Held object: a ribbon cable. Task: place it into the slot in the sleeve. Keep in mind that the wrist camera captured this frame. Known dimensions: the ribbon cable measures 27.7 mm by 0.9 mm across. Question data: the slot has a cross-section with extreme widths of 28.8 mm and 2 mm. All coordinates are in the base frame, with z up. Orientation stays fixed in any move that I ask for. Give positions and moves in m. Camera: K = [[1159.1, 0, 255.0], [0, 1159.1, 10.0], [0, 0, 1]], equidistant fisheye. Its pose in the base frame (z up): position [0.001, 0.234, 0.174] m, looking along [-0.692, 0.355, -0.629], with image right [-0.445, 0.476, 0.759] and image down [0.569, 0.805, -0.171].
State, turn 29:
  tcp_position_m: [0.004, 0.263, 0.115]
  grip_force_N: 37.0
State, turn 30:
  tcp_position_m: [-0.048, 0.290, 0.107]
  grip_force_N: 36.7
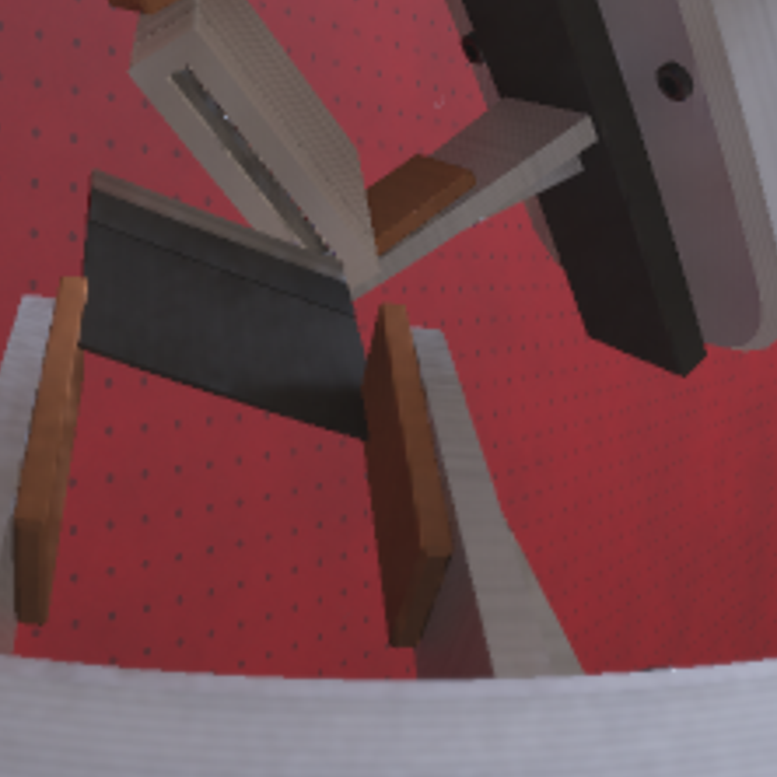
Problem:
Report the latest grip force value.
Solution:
36.7 N

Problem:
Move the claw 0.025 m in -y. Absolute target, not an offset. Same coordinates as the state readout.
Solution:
[-0.048, 0.265, 0.107]

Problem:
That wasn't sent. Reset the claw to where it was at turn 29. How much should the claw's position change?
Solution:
[0.052, -0.027, 0.008]
